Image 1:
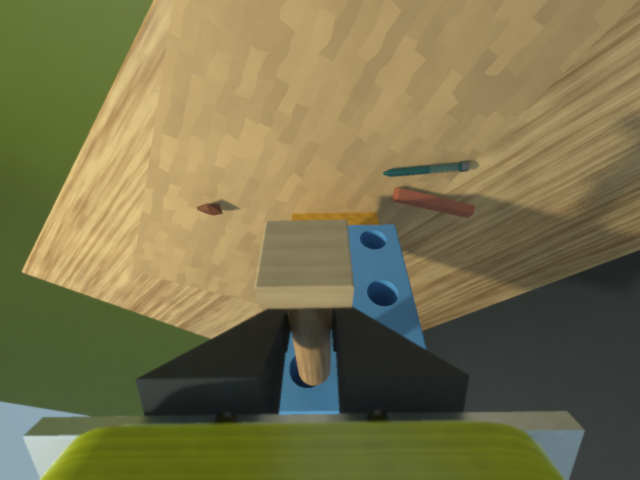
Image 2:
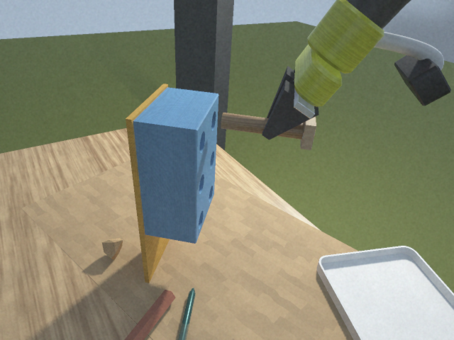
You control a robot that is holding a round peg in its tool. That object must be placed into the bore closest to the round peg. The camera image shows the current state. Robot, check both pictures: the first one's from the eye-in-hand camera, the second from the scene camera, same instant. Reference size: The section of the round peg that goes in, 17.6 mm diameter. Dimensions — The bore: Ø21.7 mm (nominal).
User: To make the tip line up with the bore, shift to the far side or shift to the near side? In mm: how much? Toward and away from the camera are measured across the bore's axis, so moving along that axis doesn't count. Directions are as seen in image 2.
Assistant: Far side, 5.5 mm

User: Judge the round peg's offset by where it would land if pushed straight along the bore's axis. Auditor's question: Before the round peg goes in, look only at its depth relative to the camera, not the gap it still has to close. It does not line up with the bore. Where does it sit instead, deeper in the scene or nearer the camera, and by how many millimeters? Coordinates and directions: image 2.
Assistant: Nearer the camera, 5.5 mm

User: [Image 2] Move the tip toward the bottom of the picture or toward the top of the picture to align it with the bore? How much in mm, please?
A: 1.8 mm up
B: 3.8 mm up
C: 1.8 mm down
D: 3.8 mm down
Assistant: C
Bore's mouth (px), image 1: [307, 368]
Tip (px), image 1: [314, 368]
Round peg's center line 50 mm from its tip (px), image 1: [311, 324]
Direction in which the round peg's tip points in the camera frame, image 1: [0.02, 0.68, 0.73]
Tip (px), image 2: [222, 120]
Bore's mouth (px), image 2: [213, 121]
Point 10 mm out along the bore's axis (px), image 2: [222, 122]
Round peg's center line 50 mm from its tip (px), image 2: [268, 126]
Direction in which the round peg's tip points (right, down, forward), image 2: [-0.98, -0.15, 0.12]
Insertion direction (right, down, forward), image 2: [-0.98, -0.15, 0.12]
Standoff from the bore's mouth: 10.6 mm
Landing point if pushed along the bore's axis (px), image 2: [213, 119]
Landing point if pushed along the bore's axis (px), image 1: [315, 375]
